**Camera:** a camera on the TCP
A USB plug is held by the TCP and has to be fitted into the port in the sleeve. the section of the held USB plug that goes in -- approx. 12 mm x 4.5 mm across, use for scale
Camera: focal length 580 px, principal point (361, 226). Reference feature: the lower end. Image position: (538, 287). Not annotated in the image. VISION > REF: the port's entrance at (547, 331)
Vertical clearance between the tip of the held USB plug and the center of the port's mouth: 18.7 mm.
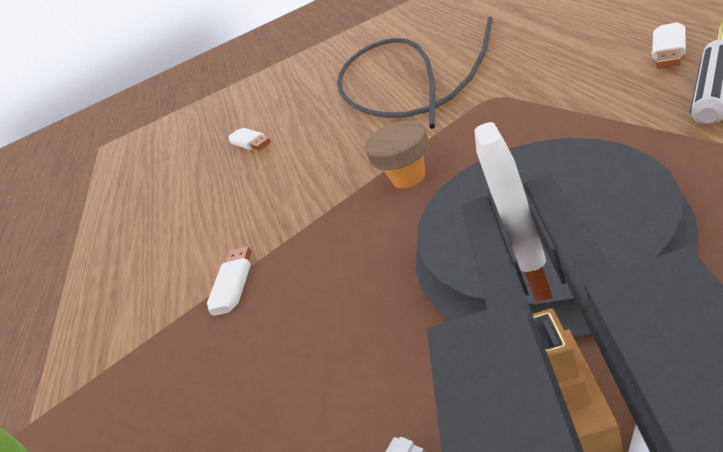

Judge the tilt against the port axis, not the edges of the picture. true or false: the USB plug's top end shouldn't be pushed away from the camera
true

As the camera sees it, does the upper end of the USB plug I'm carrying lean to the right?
No

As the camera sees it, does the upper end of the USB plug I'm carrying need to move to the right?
Yes

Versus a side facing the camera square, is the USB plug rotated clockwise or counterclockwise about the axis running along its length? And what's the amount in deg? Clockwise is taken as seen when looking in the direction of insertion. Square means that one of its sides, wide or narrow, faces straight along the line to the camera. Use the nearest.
Counterclockwise, 2 degrees

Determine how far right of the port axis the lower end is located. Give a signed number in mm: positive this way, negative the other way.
+0.7

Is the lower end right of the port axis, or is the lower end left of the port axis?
Right

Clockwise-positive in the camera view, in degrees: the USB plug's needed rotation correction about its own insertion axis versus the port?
-3°

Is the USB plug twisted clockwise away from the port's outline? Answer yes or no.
Yes

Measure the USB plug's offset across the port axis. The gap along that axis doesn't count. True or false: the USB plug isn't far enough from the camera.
True

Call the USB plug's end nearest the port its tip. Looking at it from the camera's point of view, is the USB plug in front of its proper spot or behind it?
front

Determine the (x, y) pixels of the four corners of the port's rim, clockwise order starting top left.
(531, 318), (548, 313), (563, 345), (545, 350)

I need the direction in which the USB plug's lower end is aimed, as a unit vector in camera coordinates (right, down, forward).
[0.39, 0.80, 0.46]

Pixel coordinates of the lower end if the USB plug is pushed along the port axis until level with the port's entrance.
(550, 332)
